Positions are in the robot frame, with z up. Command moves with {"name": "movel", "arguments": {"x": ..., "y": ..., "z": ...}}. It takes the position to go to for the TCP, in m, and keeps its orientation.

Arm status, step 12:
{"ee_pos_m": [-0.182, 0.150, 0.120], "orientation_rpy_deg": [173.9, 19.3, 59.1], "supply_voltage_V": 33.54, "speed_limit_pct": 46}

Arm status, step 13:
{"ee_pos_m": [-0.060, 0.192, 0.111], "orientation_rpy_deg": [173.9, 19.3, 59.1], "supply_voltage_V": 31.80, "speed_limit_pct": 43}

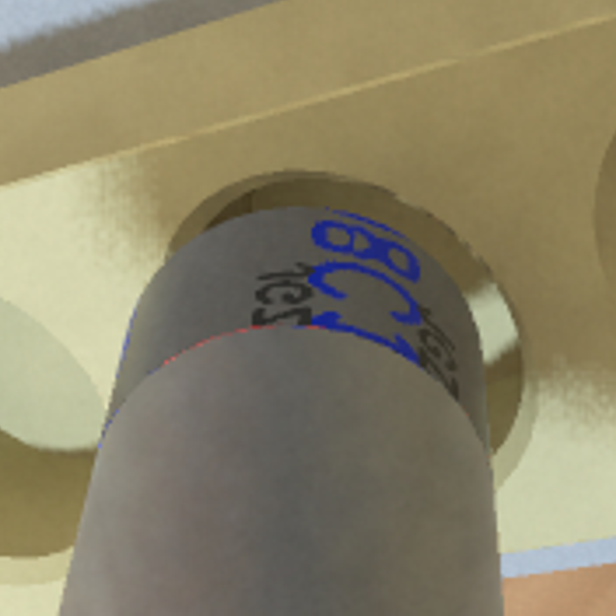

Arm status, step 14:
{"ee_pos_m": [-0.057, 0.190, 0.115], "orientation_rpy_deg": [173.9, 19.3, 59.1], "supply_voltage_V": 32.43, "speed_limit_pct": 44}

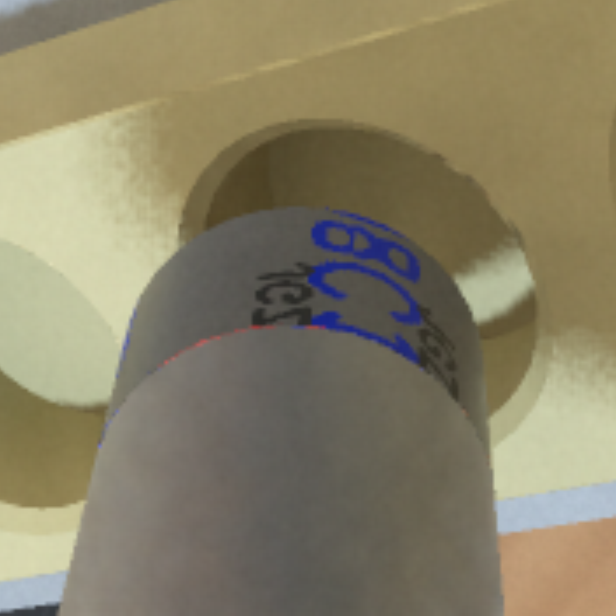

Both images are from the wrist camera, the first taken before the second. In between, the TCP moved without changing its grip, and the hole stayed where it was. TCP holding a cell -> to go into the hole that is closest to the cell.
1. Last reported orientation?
[173.9, 19.3, 59.1]
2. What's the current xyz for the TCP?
[-0.057, 0.190, 0.115]
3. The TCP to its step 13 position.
{"name": "movel", "arguments": {"x": -0.060, "y": 0.192, "z": 0.111}}
